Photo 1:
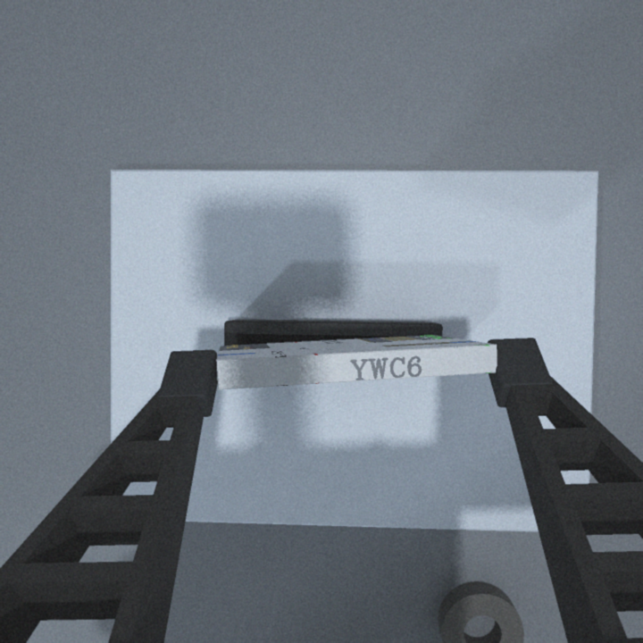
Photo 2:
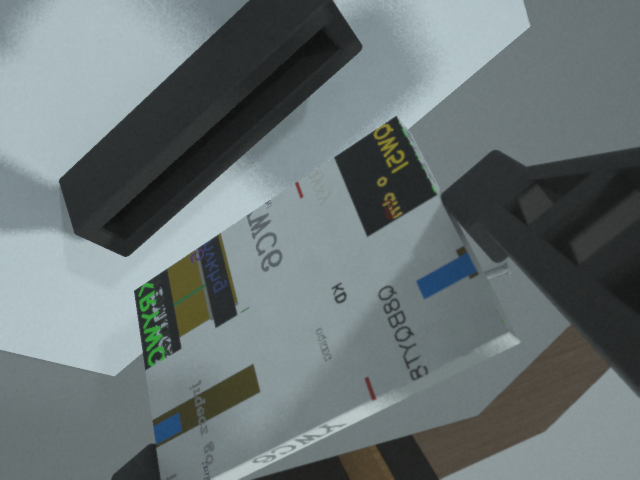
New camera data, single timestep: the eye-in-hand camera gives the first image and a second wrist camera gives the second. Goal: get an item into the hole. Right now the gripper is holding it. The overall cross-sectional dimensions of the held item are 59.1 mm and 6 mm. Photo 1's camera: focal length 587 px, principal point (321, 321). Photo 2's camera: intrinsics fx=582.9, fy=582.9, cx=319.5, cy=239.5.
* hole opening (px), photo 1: (332, 346)
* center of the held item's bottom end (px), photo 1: (330, 351)
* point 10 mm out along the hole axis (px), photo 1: (331, 348)
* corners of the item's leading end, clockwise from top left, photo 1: (220, 345), (434, 335), (434, 356), (221, 368)
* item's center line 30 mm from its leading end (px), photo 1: (353, 362)
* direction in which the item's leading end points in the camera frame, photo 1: [-0.15, -0.03, 0.99]
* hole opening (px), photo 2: (219, 141)
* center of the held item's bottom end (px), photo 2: (263, 216)
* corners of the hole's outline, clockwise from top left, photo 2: (101, 229), (324, 27), (340, 50), (126, 241)
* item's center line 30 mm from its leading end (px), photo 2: (309, 370)
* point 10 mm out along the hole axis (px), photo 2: (237, 172)
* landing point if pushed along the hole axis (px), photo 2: (219, 142)
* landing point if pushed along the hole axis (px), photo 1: (332, 345)
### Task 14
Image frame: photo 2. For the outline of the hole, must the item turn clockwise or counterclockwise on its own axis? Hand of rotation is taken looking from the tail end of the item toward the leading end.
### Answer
clockwise
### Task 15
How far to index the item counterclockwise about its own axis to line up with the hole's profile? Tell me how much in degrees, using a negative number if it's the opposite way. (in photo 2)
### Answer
-3
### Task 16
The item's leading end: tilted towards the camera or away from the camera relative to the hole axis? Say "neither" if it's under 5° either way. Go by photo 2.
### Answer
neither
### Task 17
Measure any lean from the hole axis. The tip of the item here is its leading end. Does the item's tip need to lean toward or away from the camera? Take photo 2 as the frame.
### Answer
It needs to lean away from the camera.
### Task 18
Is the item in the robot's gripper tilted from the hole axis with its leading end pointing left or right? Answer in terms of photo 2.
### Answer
right
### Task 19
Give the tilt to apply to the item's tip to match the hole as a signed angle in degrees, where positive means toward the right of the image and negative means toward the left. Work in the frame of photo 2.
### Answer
-11°
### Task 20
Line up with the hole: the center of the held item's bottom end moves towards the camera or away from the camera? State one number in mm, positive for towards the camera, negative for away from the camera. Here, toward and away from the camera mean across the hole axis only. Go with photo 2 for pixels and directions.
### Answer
0
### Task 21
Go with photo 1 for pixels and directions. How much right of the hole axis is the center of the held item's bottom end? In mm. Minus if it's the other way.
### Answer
0
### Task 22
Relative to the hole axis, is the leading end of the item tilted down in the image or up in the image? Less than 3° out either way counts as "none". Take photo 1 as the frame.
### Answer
none
